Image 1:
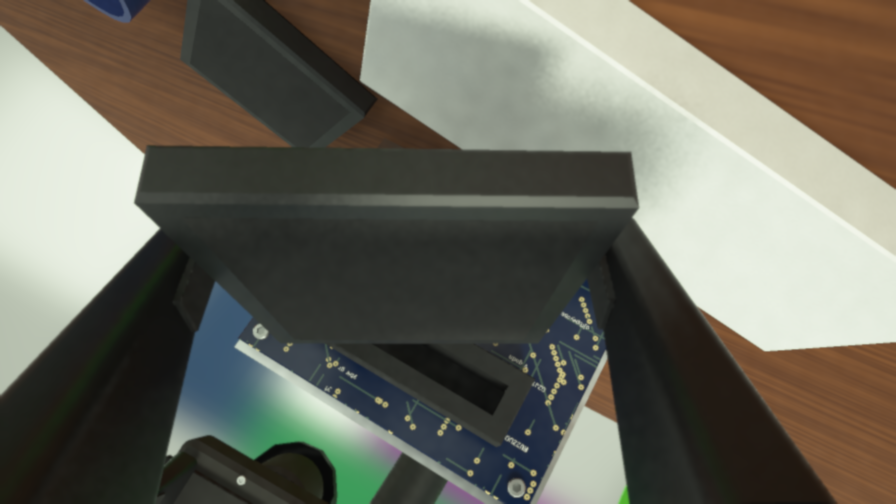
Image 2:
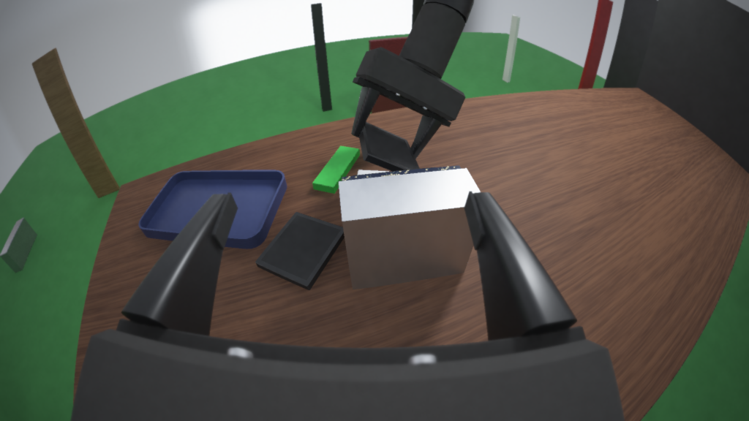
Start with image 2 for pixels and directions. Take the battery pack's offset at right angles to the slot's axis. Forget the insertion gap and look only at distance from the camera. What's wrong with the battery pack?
Too far from the camera.
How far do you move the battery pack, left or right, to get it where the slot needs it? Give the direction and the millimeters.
3.0 mm left
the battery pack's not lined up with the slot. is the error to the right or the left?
to the right
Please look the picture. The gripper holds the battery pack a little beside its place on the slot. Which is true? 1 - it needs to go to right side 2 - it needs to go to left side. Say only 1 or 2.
2
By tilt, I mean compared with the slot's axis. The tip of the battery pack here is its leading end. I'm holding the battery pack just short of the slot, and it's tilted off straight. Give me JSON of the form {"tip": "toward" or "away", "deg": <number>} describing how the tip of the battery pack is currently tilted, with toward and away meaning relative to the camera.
{"tip": "toward", "deg": 3}
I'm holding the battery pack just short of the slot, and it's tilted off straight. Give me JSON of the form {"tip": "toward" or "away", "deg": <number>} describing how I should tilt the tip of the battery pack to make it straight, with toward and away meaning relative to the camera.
{"tip": "away", "deg": 3}
